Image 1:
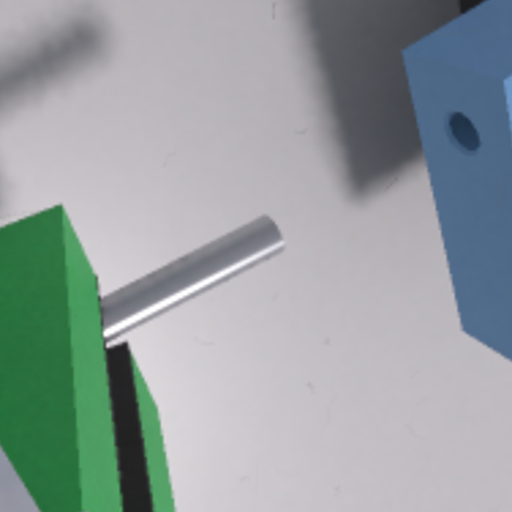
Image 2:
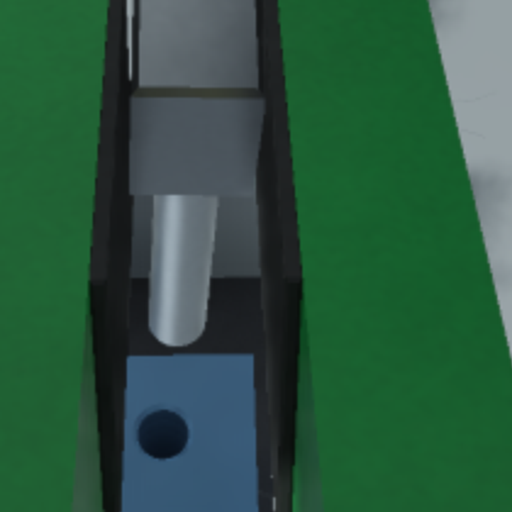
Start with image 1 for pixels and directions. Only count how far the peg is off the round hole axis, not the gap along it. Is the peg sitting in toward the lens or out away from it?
in

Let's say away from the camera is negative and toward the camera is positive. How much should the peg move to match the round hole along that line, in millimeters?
-1.0 mm

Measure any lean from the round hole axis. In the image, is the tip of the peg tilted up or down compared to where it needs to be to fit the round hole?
down

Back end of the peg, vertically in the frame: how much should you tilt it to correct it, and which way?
4°, down

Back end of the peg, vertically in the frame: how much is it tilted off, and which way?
4°, up

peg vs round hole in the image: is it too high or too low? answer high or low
high

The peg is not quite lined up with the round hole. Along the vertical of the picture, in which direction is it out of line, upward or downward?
Upward

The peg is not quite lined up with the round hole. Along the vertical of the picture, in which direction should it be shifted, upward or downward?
Downward
